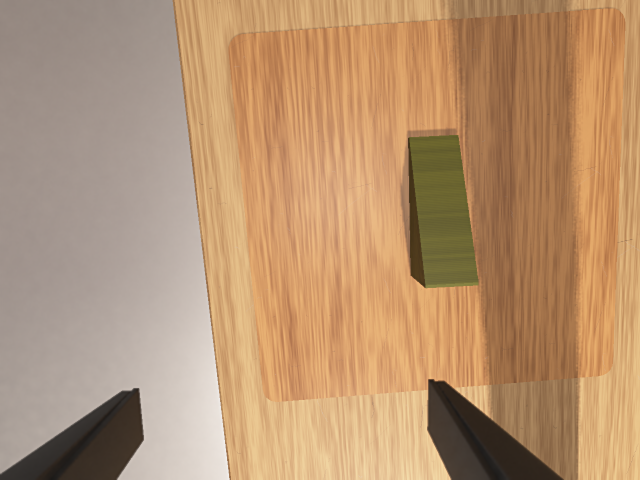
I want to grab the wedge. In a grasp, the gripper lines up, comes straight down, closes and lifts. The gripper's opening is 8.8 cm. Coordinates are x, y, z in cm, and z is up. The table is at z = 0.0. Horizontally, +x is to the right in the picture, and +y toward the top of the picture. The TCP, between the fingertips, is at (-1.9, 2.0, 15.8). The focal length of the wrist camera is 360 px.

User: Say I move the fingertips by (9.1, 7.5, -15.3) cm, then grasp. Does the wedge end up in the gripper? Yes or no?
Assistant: Yes

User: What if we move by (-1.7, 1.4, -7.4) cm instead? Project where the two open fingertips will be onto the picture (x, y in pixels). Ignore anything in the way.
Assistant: (174, 298) and (348, 293)

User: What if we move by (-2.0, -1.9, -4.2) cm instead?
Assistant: (144, 395) and (349, 389)

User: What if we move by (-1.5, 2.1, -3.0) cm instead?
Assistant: (134, 314) and (365, 307)
